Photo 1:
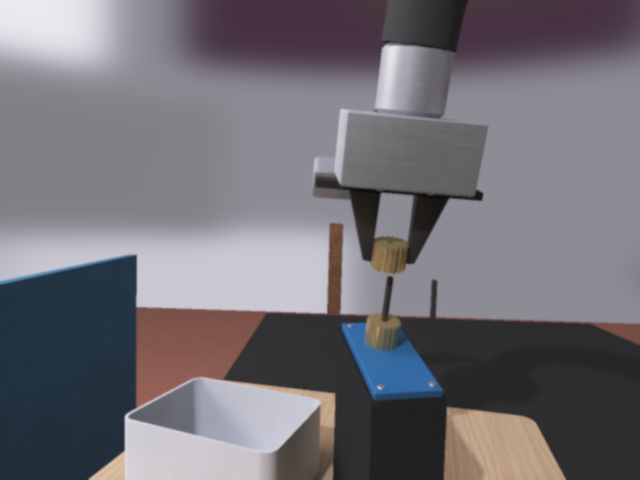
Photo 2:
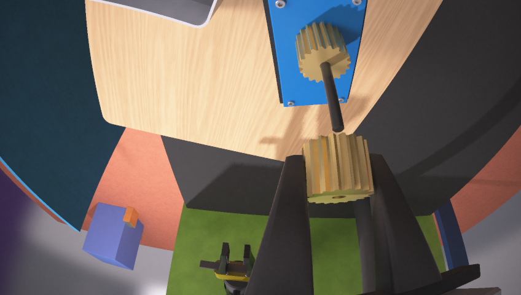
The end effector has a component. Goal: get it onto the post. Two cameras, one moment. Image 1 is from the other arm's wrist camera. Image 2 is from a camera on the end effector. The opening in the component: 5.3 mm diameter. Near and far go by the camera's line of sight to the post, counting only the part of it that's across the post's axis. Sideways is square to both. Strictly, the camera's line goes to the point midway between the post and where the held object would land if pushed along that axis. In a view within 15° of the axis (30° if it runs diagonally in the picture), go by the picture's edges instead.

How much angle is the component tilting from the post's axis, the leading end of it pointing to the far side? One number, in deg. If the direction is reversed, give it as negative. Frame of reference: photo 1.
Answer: 2
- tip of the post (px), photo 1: (390, 276)
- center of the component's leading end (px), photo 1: (387, 266)
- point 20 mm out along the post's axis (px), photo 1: (394, 251)
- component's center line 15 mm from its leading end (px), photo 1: (390, 247)
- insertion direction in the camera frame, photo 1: [-0.08, 0.94, 0.32]
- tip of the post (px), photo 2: (338, 130)
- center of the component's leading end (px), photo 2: (334, 147)
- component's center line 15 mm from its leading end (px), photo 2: (338, 185)
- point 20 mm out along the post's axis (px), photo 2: (345, 177)
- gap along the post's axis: 7.8 mm
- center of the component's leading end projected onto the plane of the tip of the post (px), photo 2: (331, 129)
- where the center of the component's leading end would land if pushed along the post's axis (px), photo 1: (386, 276)
